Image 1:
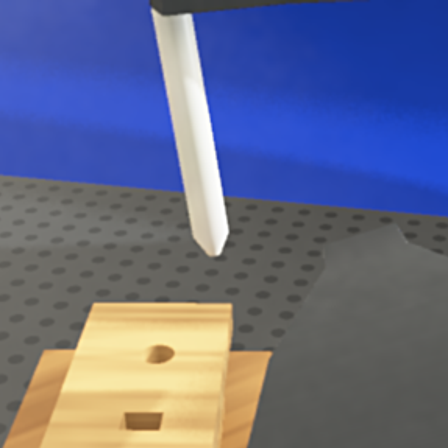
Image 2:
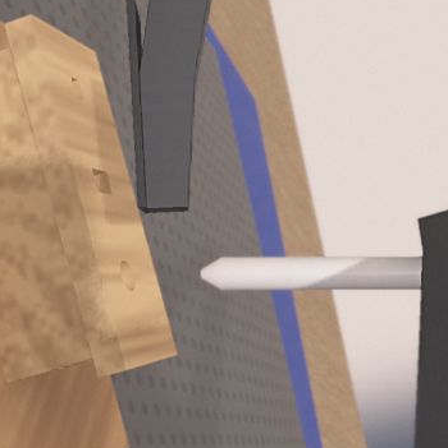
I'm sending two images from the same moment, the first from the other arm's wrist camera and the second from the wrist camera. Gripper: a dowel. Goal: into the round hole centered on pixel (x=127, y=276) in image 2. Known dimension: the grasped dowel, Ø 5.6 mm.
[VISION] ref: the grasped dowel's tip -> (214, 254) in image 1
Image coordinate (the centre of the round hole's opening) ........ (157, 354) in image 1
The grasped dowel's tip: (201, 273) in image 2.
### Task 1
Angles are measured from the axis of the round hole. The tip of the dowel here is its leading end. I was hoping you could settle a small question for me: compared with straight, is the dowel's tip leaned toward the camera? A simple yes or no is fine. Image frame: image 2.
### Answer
Yes
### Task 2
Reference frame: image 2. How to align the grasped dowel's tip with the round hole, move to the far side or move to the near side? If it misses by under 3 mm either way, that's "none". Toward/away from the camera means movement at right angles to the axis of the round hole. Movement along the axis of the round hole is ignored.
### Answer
far side
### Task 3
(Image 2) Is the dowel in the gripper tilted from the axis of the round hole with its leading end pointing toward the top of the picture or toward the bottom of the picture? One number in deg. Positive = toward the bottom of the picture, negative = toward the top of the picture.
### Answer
-16
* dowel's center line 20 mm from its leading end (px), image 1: (192, 129)
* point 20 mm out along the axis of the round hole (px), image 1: (146, 250)
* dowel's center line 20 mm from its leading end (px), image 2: (320, 273)
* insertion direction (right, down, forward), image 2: [-0.95, 0.28, 0.15]
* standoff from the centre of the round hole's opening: 16.8 mm
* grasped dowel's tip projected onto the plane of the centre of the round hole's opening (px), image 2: (110, 300)
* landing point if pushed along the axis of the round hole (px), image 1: (219, 340)
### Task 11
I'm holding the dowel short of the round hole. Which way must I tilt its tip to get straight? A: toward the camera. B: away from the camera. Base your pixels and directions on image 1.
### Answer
B
